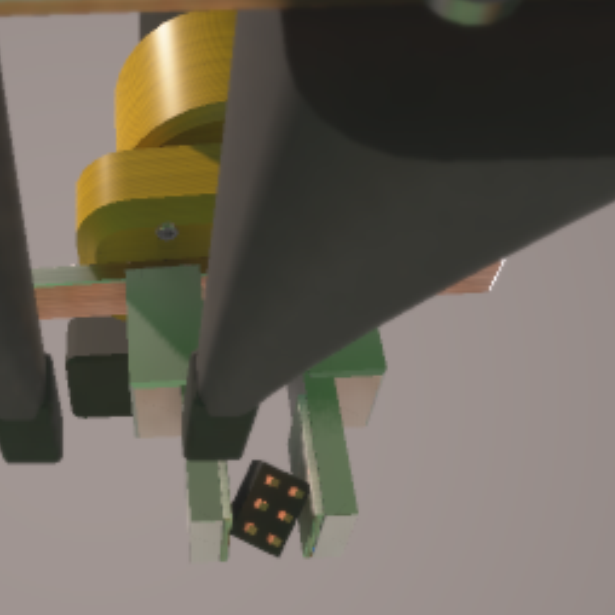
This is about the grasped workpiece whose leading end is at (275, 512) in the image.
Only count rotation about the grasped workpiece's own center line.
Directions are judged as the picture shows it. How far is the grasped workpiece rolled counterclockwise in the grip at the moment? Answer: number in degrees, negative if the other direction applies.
-29
